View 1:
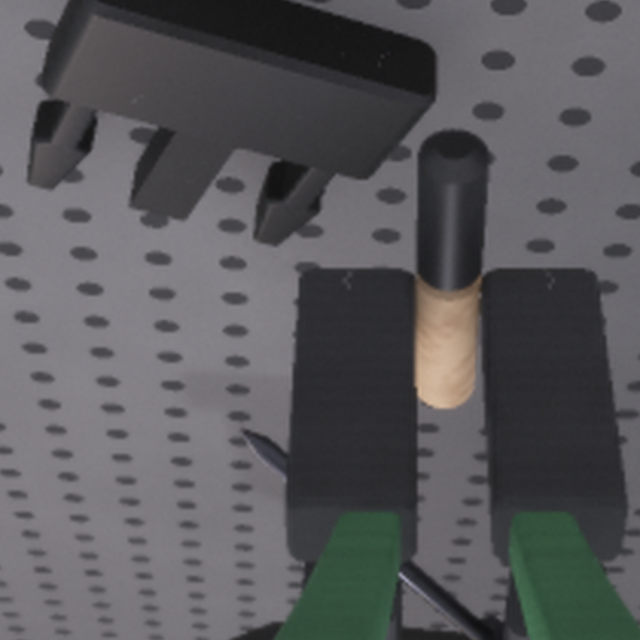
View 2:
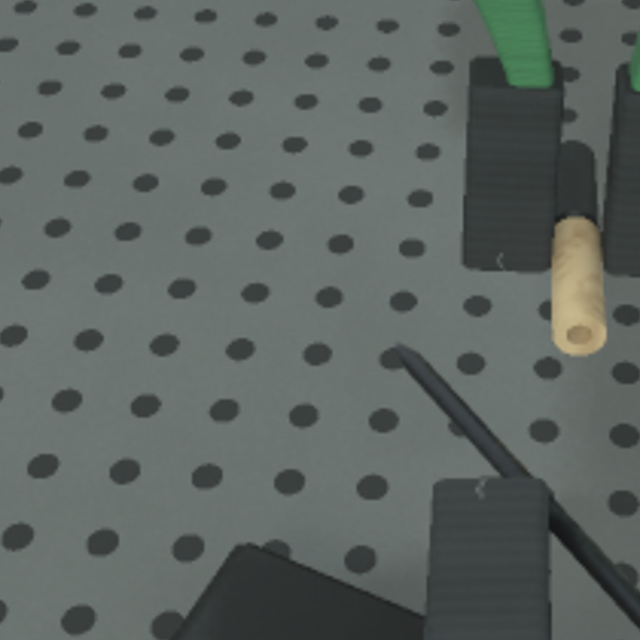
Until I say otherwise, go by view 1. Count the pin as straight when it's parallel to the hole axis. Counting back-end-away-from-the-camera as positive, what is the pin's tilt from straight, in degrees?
-7 degrees

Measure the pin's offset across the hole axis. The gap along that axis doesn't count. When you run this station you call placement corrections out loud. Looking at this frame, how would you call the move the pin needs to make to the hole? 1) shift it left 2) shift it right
2

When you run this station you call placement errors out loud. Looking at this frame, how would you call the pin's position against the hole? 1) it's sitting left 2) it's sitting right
1

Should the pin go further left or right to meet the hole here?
right

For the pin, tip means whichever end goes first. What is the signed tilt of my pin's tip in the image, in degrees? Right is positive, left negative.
-33°

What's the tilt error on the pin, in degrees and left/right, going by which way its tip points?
33° left

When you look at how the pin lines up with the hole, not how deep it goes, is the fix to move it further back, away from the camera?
Yes

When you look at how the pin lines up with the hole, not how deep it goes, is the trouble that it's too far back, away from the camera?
No
